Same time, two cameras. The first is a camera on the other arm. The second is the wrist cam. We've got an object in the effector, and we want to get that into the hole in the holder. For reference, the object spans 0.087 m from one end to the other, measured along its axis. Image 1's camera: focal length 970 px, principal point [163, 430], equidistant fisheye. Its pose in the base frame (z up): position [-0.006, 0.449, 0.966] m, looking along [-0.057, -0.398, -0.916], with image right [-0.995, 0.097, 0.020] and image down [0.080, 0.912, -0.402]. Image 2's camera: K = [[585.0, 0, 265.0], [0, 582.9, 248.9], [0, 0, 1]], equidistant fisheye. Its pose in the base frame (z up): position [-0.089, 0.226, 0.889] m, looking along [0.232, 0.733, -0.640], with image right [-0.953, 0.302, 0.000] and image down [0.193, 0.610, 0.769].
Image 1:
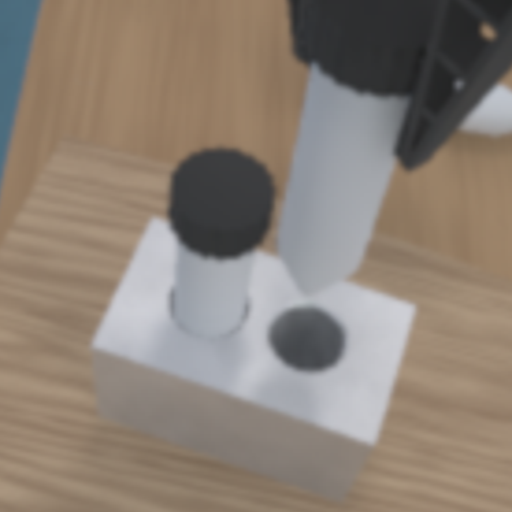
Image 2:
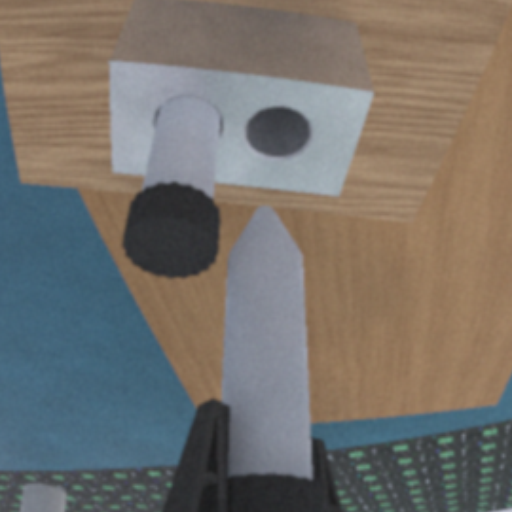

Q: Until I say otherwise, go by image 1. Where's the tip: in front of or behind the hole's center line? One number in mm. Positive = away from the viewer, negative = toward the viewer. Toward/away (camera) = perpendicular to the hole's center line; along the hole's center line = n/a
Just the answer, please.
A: -4
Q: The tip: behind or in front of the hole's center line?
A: In front
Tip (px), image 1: [308, 287]
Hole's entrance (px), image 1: [308, 336]
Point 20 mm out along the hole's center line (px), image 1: [320, 295]
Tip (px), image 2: [265, 211]
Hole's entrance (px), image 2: [277, 134]
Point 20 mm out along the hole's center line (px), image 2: [279, 179]
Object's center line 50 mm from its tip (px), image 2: [265, 377]
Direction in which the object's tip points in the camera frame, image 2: [0.00, -0.77, 0.64]
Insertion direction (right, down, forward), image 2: [0.00, -0.77, 0.64]
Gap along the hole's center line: 28 mm
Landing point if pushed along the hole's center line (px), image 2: [265, 144]
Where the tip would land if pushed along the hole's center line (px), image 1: [291, 347]
